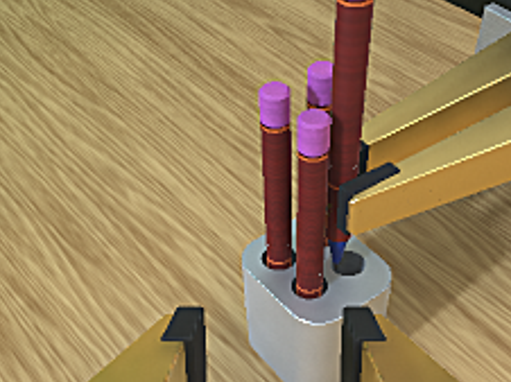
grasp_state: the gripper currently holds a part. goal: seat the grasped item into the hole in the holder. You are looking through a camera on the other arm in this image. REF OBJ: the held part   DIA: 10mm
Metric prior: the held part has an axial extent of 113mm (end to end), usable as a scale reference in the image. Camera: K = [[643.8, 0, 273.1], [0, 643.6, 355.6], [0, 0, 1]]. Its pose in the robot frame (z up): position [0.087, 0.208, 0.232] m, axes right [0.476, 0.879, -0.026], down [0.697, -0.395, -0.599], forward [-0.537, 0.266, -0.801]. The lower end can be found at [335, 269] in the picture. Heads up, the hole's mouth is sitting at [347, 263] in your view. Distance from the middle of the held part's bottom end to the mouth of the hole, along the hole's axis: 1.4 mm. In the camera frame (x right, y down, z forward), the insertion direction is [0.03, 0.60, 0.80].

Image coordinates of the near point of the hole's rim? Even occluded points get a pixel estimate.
[346, 276]

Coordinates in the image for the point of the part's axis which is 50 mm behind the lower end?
[343, 161]

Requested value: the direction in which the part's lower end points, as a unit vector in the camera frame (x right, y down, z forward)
[0.03, 0.60, 0.80]

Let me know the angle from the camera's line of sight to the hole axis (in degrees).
45 deg

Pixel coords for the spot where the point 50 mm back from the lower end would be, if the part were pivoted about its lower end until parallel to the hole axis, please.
[343, 161]

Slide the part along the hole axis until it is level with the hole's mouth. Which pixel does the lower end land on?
[335, 272]

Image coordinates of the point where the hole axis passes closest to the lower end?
[347, 260]

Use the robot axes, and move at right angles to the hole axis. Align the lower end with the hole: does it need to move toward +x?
No

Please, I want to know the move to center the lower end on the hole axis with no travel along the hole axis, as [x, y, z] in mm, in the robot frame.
[-1.8, 6.7, 0.0]

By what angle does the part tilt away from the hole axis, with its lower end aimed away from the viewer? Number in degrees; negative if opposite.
0

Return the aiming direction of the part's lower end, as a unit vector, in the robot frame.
[0.00, 0.00, -1.00]

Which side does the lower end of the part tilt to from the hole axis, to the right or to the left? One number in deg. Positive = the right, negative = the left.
0

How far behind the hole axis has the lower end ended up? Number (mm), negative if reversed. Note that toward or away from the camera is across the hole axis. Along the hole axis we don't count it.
-5.3

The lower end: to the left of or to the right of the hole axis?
Left

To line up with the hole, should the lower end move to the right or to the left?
Right

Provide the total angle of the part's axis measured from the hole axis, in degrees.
0 deg
